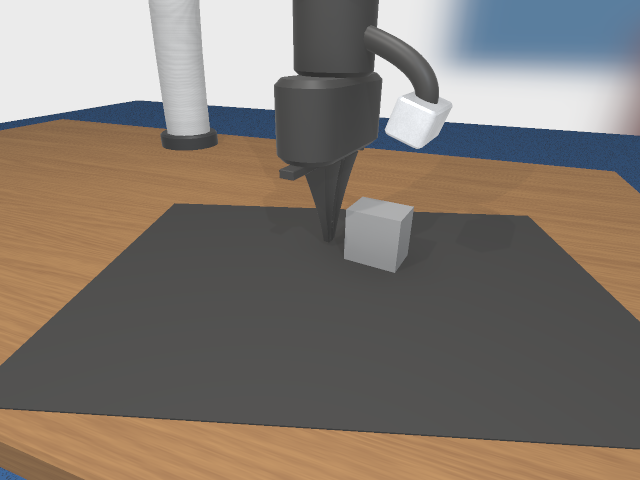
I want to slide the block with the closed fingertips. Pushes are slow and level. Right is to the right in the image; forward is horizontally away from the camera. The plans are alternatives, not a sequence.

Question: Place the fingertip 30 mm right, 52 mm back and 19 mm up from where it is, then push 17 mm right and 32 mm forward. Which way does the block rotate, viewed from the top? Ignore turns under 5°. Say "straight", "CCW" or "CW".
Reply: CCW

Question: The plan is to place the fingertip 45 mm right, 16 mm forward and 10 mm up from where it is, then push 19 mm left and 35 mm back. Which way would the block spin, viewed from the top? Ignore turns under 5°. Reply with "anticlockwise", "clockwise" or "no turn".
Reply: anticlockwise

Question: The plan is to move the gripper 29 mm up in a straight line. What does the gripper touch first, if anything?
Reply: Nothing

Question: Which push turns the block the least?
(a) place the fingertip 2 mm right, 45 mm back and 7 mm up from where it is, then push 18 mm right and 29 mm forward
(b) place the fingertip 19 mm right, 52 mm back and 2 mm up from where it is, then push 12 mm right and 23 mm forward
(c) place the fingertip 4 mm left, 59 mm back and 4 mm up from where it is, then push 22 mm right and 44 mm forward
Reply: (b)

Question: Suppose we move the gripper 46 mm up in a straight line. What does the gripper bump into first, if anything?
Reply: Nothing

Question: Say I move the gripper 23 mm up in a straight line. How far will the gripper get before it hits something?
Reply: All the way
